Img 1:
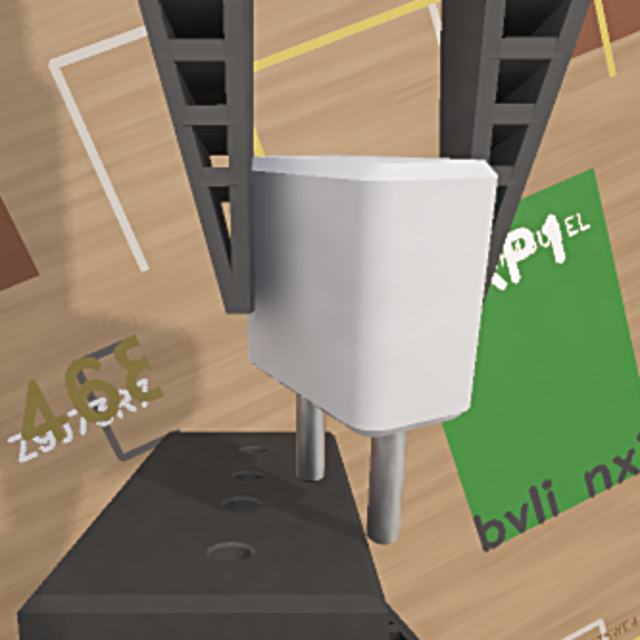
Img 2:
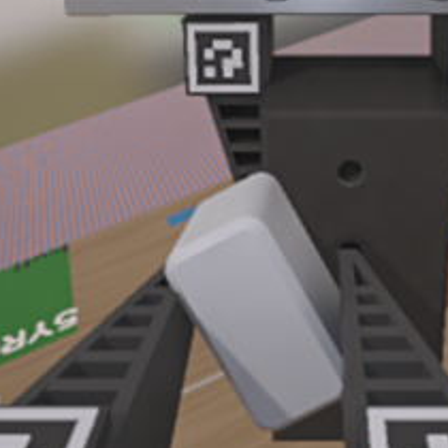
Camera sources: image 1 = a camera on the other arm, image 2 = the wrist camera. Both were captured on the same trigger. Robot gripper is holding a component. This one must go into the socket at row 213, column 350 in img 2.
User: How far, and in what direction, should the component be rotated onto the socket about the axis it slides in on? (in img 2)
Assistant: 28 degrees clockwise
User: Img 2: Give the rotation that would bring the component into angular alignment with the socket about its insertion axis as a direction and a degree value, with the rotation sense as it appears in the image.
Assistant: clockwise 28 deg
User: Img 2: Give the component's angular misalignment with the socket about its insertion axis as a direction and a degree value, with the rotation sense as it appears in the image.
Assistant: anticlockwise 28 deg
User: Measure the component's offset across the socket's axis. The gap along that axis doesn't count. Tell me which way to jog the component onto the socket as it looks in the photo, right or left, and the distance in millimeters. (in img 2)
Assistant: Right, 15.1 millimeters
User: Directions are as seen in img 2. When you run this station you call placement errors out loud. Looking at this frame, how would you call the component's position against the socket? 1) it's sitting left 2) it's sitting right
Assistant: 1
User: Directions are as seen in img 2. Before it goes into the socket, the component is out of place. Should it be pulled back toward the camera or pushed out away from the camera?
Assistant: Pulled back
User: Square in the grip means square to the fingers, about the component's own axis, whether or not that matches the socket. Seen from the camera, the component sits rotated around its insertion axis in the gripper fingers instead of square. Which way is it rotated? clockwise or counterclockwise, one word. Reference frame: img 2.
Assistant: counterclockwise
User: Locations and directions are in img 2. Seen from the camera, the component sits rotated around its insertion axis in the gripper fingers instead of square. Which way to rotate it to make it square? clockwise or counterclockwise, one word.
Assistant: clockwise
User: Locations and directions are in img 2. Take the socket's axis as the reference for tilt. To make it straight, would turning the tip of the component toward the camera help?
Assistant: Yes
